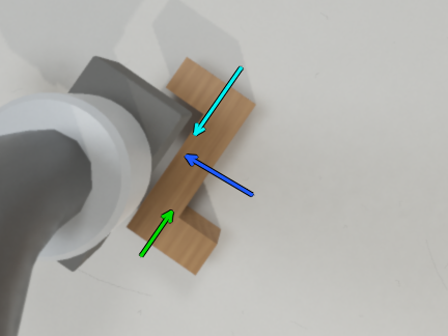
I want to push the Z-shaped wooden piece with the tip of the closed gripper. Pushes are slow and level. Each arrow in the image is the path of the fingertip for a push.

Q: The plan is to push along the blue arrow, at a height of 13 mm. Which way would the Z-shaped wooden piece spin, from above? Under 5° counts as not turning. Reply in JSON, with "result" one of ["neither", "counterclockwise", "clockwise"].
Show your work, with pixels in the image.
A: The push goes from (251, 194) to (187, 156).
In the image, it goes mostly left.
The center of mass is at (194, 162).
The push's line passes through the center of mass.
Pushing left, through the center of mass, slides it with almost no turn.
Answer: {"result": "neither"}
